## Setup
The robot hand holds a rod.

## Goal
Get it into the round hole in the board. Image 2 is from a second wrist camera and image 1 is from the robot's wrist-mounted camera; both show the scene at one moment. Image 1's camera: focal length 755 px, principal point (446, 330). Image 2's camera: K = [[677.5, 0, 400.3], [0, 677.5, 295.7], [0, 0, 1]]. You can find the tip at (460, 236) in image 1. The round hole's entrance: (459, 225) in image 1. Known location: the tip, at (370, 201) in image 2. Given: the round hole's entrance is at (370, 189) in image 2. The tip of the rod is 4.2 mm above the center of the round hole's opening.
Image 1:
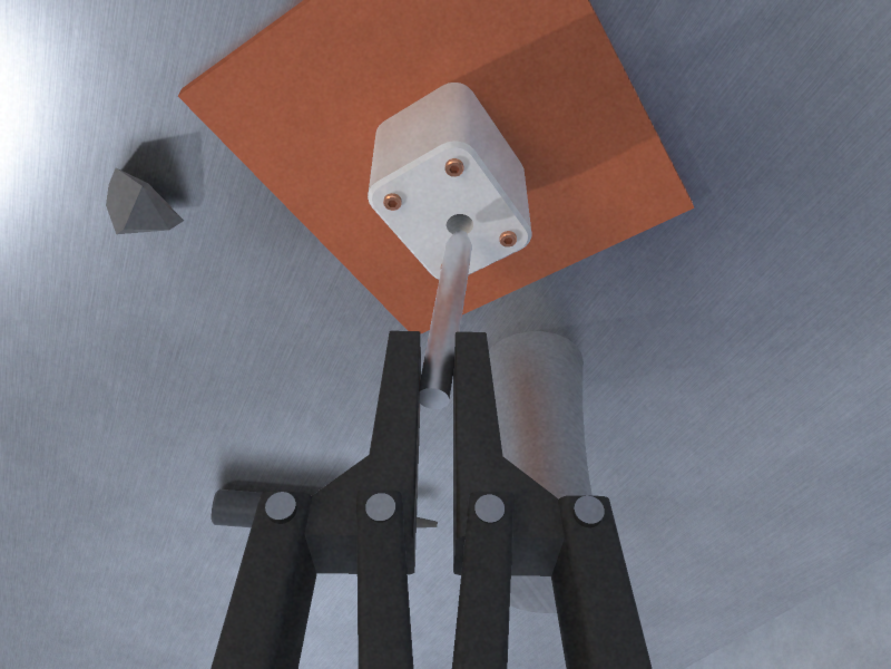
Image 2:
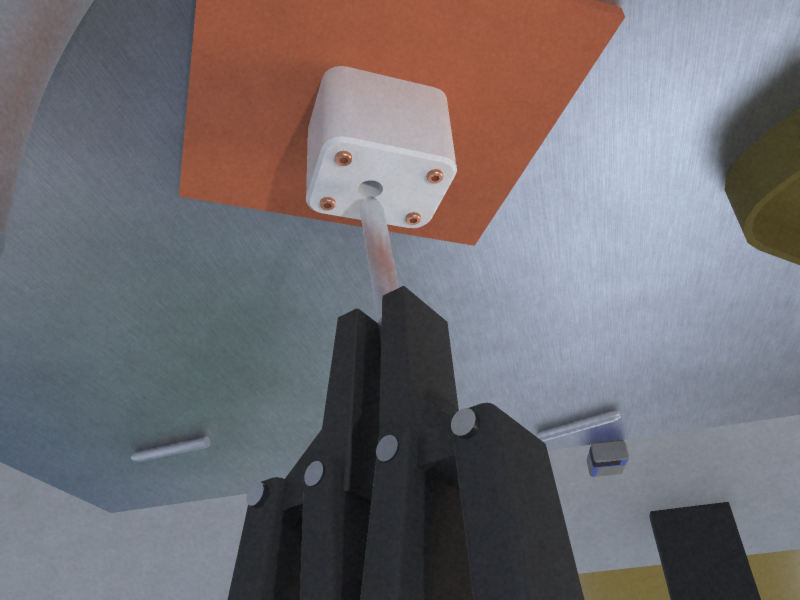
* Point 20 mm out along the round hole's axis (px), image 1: (460, 283)
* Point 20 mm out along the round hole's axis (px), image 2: (373, 252)
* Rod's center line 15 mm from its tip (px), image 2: (378, 246)
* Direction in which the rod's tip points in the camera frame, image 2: [-0.15, -0.78, 0.61]
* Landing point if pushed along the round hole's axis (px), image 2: (369, 189)
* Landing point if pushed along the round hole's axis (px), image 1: (460, 225)

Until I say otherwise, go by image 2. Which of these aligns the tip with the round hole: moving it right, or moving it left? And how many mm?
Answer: Right, 0.2 mm

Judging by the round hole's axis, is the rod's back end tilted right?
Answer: Yes

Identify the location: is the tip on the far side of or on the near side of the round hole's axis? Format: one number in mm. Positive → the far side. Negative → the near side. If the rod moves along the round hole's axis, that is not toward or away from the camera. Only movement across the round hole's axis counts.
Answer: 0.1

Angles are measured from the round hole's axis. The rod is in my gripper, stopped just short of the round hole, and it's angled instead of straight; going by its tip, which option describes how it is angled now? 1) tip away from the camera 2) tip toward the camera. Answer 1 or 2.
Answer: 1

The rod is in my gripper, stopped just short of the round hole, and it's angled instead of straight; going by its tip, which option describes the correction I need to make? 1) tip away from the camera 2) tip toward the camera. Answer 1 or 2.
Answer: 2
